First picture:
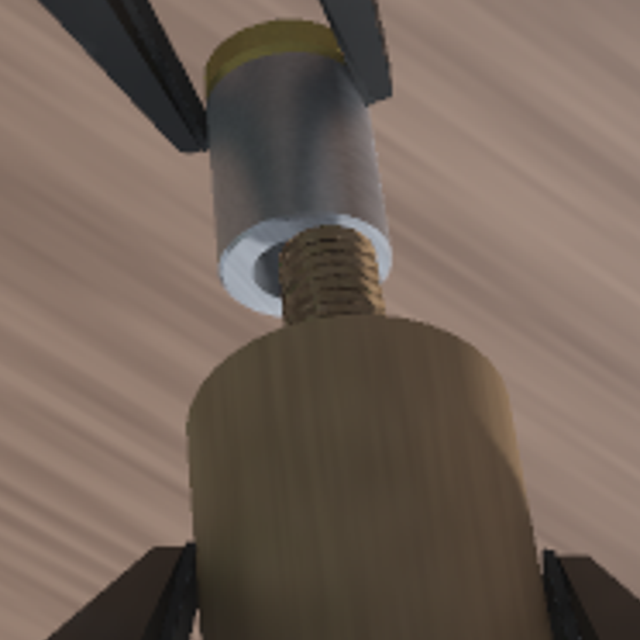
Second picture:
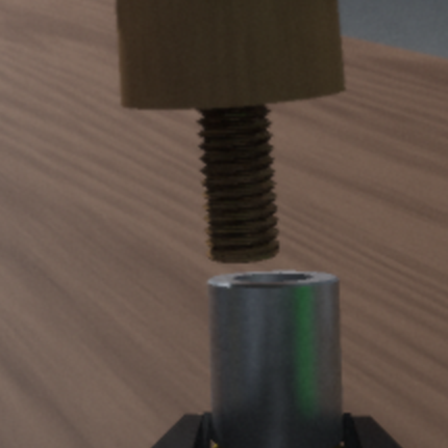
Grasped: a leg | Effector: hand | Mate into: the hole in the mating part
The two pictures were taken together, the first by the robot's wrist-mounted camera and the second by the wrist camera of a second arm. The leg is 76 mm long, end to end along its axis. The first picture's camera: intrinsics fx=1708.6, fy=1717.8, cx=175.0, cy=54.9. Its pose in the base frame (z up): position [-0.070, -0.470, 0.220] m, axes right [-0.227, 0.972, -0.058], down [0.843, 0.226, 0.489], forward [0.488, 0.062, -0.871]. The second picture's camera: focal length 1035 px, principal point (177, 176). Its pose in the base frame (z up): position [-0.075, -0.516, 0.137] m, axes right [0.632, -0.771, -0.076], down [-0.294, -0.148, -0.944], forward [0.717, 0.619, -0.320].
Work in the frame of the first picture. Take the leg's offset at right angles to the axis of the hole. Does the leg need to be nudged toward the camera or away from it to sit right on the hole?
Away from it
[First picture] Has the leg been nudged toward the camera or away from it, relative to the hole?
Toward it
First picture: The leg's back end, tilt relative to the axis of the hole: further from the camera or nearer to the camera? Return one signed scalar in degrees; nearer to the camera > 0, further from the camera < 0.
9
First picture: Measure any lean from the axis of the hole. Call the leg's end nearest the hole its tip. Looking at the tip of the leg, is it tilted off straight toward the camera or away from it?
Away
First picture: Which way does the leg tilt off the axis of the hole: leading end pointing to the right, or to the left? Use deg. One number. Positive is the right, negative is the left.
0
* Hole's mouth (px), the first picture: (305, 269)
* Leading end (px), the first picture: (327, 258)
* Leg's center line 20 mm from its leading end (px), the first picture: (347, 419)
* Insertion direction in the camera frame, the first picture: [-0.04, -0.73, 0.68]
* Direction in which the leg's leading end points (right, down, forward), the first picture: [-0.02, -0.61, 0.79]
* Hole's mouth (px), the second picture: (272, 277)
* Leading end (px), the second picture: (243, 254)
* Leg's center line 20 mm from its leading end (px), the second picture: (232, 104)
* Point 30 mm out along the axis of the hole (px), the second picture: (266, 58)
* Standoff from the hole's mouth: 3.6 mm
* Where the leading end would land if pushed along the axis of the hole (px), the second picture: (244, 282)
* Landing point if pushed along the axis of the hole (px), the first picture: (323, 228)
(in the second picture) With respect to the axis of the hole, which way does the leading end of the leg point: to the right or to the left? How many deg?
2 deg right
